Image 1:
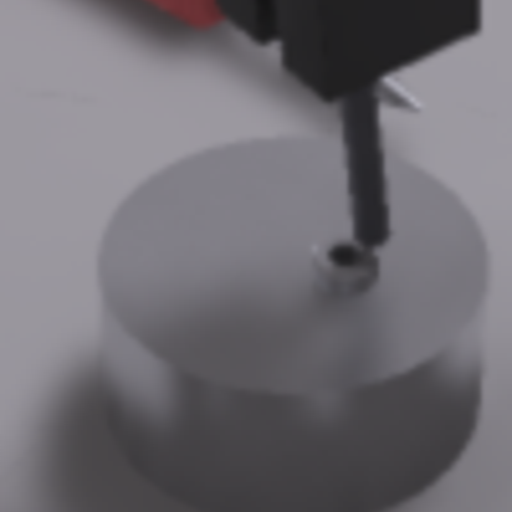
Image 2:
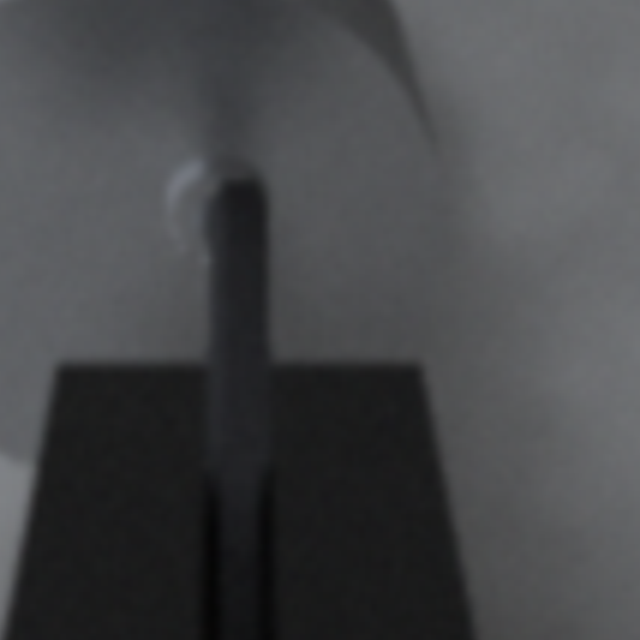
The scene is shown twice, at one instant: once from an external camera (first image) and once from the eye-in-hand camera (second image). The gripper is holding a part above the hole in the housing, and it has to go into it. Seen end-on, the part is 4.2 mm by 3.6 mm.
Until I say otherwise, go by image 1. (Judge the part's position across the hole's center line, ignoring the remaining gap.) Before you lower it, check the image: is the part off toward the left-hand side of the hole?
No
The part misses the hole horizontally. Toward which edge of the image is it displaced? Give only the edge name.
right
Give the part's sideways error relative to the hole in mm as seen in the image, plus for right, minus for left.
+3.1 mm
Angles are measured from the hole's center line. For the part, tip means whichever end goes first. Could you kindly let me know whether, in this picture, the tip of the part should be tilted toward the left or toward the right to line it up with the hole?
The tip should be tilted toward the left.
